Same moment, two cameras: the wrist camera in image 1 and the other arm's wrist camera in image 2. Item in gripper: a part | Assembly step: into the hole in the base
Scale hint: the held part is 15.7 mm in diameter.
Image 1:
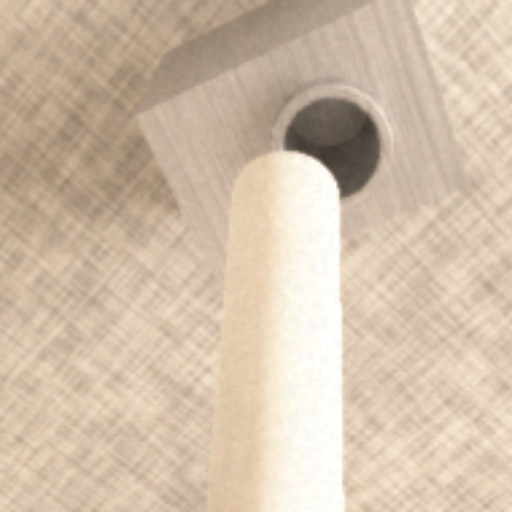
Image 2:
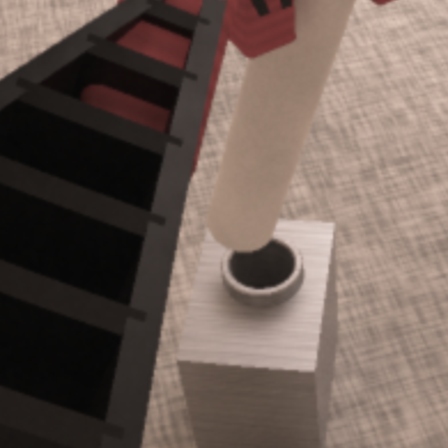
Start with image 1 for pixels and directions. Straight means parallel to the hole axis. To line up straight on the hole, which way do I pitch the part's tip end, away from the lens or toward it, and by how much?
Away from the lens, 16.9°

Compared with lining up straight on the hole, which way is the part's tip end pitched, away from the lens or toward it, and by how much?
Toward the lens, 16.9°

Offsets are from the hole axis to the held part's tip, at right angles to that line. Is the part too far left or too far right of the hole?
left

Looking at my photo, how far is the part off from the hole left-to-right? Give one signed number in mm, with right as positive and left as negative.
-7 mm

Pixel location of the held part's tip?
(285, 199)

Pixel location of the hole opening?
(331, 151)

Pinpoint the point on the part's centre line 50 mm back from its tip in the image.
(276, 454)

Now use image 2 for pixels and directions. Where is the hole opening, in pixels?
(261, 262)

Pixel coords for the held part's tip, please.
(240, 222)

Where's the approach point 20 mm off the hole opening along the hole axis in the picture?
(256, 206)

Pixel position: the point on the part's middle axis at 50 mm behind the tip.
(283, 82)

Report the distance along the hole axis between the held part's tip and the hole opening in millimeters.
22 mm

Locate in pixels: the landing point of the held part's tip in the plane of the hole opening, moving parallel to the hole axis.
(248, 283)

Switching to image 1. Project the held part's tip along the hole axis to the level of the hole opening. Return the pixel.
(286, 155)

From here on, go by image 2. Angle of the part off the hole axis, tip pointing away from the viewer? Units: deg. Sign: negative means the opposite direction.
10.8
